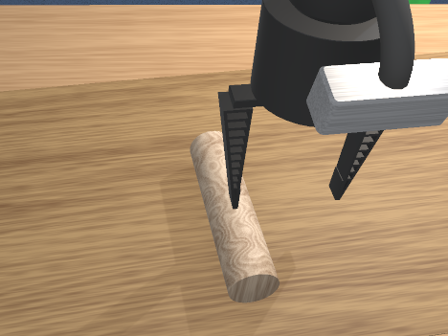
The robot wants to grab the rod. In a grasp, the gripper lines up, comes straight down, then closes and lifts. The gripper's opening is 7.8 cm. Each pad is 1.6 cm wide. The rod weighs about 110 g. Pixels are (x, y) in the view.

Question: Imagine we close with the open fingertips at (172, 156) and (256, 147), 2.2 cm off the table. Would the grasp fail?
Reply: No.
